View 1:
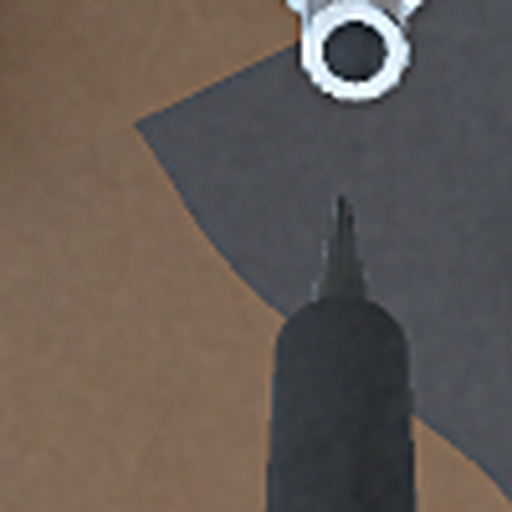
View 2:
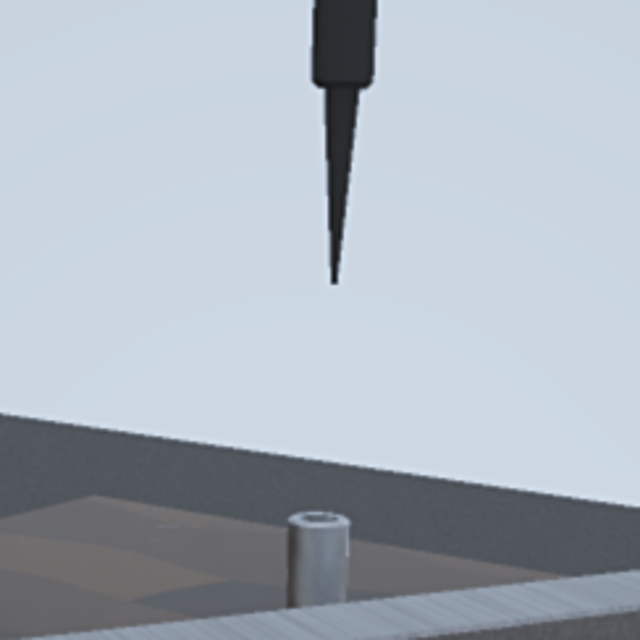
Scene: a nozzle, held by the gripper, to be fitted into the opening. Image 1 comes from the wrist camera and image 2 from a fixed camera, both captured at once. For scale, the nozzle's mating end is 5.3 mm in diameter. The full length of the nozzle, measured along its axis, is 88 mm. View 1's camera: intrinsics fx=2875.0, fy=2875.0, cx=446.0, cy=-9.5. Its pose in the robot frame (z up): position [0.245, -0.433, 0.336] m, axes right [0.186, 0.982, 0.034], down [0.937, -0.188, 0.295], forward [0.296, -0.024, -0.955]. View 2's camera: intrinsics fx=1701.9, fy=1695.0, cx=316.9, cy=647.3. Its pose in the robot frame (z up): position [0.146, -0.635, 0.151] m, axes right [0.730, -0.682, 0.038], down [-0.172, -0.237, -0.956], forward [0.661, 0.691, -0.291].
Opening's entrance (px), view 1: x=355, y=52
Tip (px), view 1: x=342, y=202
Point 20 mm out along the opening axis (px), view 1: x=355, y=128
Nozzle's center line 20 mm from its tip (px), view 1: x=341, y=306
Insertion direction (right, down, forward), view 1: [-0.03, -0.30, 0.95]
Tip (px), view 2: x=334, y=284
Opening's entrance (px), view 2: x=319, y=518
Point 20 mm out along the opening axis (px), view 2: x=324, y=389
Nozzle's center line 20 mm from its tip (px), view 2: x=339, y=144
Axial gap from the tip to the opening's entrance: 35.7 mm
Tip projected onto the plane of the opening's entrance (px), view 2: x=324, y=519
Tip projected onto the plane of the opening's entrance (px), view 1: x=342, y=55
